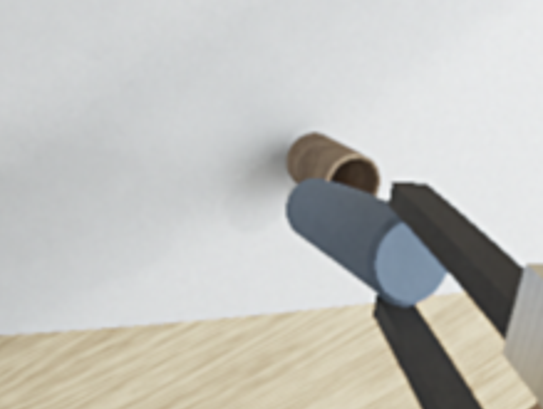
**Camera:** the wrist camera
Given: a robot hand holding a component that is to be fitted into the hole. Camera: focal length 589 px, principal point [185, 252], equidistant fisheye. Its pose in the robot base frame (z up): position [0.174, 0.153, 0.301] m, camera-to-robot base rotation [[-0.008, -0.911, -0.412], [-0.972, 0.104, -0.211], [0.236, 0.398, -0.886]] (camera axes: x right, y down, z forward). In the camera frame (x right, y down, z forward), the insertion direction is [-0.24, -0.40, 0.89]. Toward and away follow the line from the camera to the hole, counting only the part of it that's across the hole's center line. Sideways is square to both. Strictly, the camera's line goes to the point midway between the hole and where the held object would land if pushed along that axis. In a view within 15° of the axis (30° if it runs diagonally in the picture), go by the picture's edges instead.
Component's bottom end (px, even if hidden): [314, 208]
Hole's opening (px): [353, 185]
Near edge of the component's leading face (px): [292, 194]
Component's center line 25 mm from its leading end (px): [331, 217]
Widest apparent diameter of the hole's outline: 55 px
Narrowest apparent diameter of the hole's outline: 45 px
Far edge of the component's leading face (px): [335, 222]
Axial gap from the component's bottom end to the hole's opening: 27.8 mm
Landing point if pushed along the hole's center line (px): [289, 189]

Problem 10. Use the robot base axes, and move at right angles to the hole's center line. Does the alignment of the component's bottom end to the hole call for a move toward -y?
Yes

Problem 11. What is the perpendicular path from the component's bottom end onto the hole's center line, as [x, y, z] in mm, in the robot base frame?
[-0.1, -35.9, 0.0]

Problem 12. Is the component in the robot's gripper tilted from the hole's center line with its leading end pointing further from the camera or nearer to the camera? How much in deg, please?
14 deg further

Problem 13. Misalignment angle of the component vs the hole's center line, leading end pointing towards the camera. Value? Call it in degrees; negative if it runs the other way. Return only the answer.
-14

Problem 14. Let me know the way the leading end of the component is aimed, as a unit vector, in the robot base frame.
[-0.20, -0.15, -0.97]

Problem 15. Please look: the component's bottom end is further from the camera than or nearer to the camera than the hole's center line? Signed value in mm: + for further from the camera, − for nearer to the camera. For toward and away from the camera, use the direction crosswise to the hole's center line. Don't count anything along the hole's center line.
-29.7

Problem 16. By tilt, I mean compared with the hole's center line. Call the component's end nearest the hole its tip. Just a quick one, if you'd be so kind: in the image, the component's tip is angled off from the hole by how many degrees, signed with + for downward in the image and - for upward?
+5°

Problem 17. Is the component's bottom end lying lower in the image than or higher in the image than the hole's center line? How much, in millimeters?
20.2 mm lower

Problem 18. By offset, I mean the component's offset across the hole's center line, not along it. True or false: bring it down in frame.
False
